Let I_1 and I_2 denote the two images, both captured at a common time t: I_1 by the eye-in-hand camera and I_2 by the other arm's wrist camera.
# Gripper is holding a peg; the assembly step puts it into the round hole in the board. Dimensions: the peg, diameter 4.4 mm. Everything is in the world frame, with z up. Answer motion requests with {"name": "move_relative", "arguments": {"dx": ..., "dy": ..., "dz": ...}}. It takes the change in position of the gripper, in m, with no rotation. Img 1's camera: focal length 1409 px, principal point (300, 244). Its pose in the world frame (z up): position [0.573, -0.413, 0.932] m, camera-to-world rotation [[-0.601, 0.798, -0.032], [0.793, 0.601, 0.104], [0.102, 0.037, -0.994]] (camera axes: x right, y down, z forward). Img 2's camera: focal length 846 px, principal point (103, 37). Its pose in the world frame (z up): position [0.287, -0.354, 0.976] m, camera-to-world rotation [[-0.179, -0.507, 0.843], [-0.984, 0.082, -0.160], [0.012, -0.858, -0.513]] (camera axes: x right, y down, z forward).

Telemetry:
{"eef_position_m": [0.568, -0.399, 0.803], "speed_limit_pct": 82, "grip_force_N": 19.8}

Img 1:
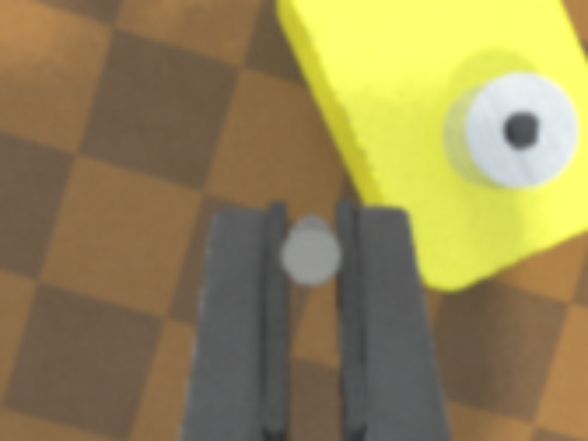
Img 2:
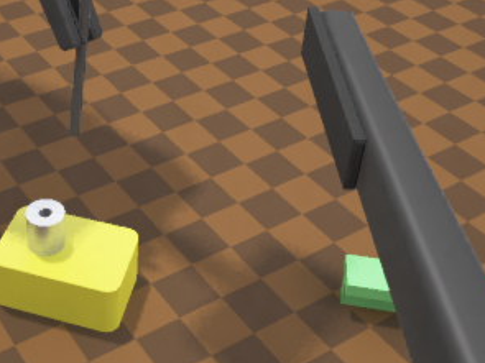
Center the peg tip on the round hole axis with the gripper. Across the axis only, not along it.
{"name": "move_relative", "arguments": {"dx": -0.029, "dy": 0.016, "dz": 0.000}}
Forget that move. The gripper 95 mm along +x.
{"name": "move_relative", "arguments": {"dx": 0.095, "dy": 0.000, "dz": 0.000}}
